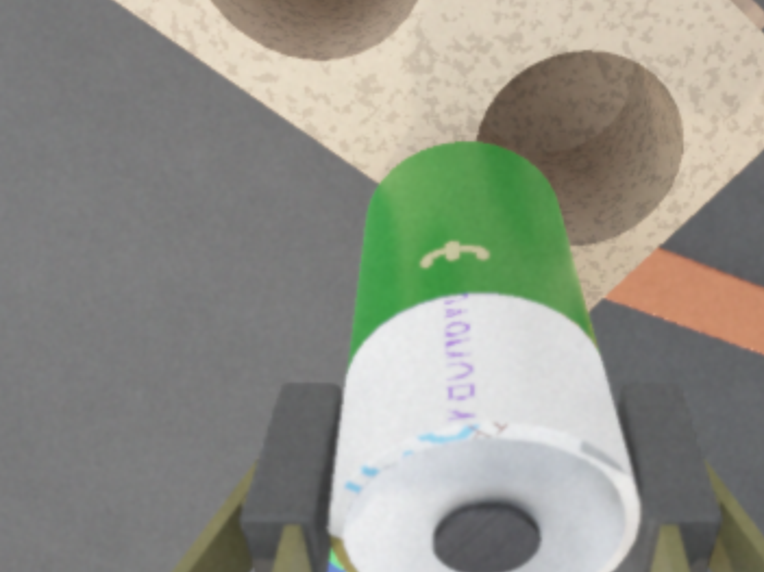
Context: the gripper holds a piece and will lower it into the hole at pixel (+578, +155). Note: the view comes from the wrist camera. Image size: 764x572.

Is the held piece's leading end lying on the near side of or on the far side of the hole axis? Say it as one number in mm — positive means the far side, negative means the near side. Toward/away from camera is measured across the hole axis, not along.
8.9

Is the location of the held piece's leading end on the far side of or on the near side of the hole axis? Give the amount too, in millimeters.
8.9 mm to the far side

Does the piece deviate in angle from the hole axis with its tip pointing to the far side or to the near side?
near side

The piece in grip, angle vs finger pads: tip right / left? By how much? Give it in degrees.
3 deg left

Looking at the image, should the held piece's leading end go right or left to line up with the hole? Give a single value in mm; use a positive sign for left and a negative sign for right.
-20.8

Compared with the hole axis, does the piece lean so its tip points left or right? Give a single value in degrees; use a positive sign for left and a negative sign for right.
1

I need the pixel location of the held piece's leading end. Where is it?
(464, 229)

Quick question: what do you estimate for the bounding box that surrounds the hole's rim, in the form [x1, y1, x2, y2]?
[474, 50, 683, 246]

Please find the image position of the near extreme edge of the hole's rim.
(567, 52)

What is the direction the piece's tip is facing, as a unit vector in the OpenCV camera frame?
[-0.06, -0.60, 0.80]

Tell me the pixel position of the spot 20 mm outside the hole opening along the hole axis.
(598, 212)

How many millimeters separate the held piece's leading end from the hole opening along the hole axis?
1.9 mm

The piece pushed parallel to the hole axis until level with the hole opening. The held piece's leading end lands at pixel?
(463, 224)
